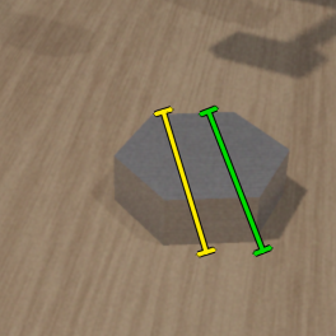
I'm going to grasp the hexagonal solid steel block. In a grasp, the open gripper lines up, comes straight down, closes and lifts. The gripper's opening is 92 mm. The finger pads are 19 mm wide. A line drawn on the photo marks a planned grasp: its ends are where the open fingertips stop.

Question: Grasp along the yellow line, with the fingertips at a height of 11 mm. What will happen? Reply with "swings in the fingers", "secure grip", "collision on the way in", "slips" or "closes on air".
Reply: secure grip
